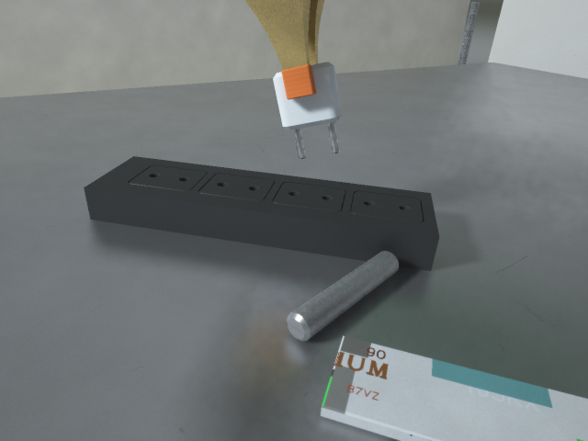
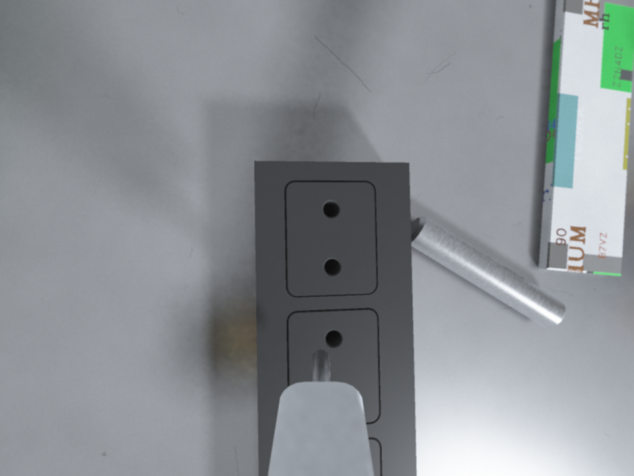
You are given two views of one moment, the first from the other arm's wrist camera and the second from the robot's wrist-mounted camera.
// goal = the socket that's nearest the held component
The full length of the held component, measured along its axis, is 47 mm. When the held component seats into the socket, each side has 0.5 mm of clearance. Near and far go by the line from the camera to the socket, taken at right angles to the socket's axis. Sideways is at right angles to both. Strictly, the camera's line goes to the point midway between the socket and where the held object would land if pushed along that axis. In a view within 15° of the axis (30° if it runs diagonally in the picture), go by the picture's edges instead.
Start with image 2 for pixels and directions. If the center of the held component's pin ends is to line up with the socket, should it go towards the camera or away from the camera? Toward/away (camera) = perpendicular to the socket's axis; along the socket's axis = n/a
away
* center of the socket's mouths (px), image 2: (334, 367)
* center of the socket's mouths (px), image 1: (310, 195)
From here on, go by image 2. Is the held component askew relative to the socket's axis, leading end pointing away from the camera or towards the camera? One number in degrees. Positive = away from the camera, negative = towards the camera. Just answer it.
-12
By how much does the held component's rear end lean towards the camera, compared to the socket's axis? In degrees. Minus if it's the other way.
-12
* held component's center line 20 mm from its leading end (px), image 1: (312, 119)
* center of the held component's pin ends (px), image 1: (319, 155)
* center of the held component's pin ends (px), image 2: (321, 387)
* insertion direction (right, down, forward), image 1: [-0.05, 0.88, 0.48]
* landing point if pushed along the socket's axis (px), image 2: (312, 362)
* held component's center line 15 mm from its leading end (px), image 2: (321, 429)
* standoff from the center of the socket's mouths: 2.14 cm
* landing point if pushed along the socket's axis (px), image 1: (316, 191)
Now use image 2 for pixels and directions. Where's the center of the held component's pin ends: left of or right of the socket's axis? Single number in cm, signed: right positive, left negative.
-0.58
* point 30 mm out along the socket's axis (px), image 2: (354, 407)
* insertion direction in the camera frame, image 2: [-0.13, 0.03, 0.99]
